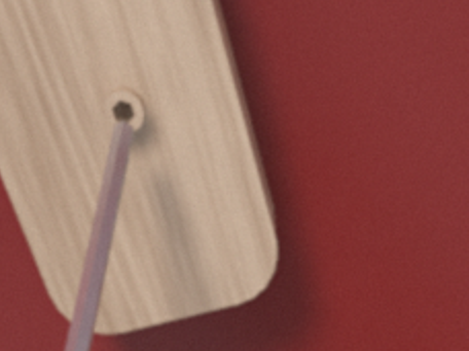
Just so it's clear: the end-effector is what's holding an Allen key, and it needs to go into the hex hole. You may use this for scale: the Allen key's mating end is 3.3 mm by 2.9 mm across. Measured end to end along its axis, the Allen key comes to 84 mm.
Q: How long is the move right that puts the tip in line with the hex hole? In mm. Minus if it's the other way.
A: -0.8
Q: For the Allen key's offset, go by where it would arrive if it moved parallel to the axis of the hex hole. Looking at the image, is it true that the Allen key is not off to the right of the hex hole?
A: No
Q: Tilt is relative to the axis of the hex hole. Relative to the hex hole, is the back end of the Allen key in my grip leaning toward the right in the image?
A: No
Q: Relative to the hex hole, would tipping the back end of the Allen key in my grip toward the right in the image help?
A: Yes
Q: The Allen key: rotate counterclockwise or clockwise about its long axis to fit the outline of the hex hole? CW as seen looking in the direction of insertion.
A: Counterclockwise
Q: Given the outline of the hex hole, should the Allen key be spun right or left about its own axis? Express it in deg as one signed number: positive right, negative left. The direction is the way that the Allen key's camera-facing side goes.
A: -19.2
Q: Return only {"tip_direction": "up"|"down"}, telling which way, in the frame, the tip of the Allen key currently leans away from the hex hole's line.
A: {"tip_direction": "up"}
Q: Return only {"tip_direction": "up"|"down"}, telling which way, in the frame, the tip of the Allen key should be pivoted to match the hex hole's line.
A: {"tip_direction": "down"}
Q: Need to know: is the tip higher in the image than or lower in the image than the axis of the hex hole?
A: Lower
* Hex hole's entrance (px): (123, 112)
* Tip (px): (124, 129)
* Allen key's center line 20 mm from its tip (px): (105, 220)
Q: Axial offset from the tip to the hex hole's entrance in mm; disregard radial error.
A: Unclear when looking along the axis: about 0 to 13 mm. A side view would settle it.
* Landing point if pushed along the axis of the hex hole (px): (129, 120)
